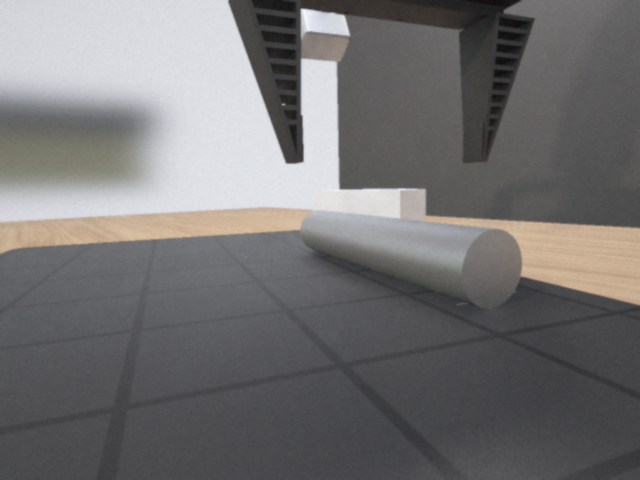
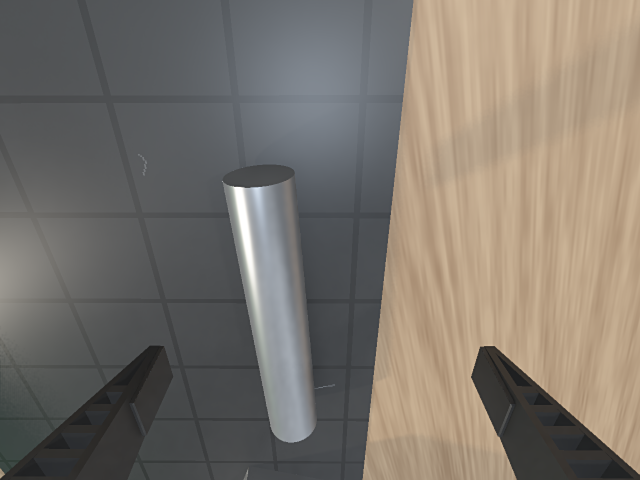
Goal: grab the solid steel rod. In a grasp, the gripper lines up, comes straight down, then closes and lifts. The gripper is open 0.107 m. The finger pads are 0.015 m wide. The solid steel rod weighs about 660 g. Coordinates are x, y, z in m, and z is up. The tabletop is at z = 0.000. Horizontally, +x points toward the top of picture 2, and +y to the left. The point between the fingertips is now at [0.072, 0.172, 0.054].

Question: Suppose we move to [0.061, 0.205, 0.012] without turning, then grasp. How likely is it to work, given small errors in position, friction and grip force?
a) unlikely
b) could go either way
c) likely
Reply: c

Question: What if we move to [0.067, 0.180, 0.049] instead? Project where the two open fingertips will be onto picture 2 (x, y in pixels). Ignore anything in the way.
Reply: [154, 358] and [443, 358]

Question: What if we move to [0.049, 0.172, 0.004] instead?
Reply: [216, 315] and [427, 315]
